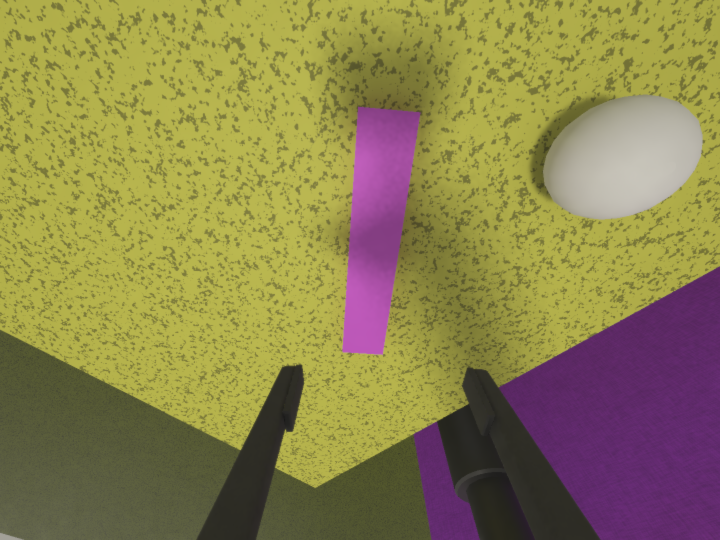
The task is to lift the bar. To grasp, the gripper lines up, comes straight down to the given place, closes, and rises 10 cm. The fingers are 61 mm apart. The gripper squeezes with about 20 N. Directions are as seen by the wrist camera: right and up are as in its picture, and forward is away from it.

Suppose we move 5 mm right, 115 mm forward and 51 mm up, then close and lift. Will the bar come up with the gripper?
Yes

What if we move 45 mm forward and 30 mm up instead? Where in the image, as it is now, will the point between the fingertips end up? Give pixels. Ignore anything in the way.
(376, 288)

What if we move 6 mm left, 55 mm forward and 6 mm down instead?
(365, 348)

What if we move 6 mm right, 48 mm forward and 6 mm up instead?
(386, 330)

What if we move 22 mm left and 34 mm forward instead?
(334, 348)

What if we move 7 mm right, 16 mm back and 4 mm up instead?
(410, 380)

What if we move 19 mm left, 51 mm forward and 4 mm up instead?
(342, 332)

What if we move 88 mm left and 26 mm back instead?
(79, 411)

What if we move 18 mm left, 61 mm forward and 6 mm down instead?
(344, 346)
